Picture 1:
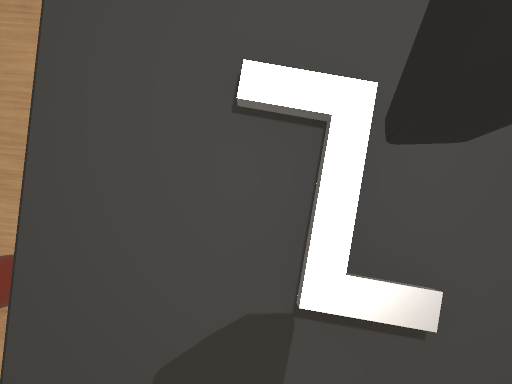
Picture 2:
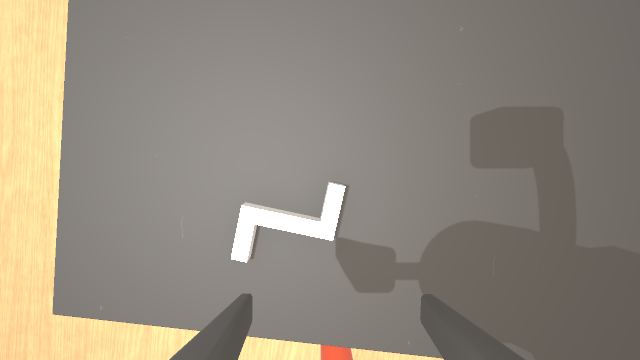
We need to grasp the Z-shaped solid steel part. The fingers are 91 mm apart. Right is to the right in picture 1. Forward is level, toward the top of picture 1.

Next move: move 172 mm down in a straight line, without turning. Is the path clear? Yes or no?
No
